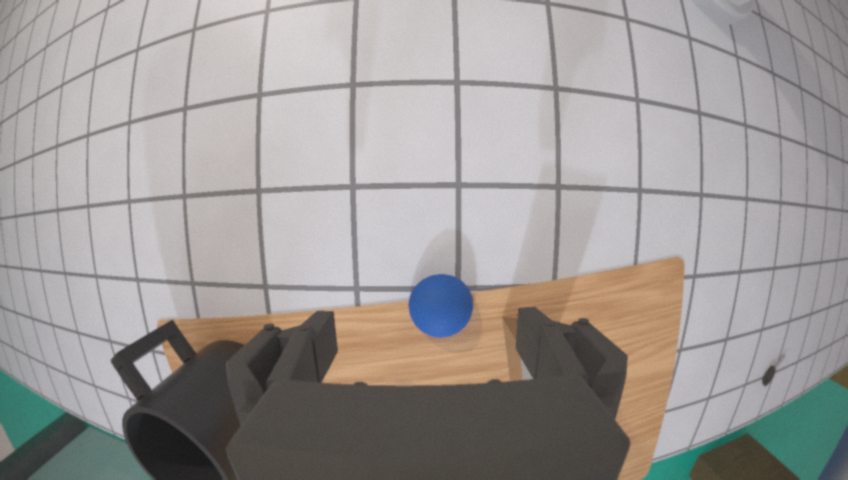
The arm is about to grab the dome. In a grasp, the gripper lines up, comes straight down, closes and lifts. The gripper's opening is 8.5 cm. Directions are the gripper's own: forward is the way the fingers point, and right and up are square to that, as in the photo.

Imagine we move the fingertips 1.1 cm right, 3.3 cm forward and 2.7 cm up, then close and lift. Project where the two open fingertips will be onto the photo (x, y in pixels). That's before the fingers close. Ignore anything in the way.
[366, 261] and [523, 258]

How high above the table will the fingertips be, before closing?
1.2 cm

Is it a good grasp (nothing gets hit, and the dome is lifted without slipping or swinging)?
No.
